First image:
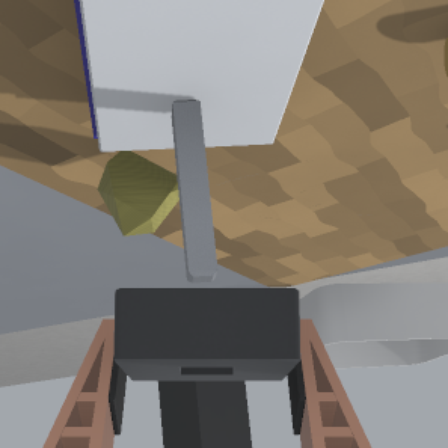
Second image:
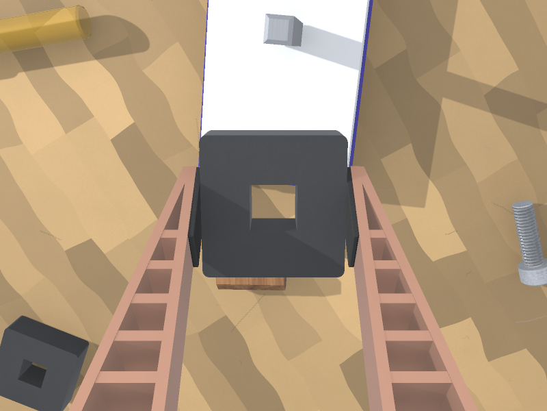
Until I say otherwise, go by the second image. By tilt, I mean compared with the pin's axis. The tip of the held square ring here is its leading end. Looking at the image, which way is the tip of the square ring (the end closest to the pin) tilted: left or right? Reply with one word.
left

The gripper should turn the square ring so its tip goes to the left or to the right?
So the tip goes to the right.

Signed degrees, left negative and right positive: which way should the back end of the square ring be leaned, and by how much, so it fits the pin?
-6°

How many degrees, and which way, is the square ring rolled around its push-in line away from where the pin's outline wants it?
5° counterclockwise.

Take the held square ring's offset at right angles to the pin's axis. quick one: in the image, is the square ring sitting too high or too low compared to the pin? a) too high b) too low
b

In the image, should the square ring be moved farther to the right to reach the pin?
No

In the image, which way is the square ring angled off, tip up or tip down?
Tip down
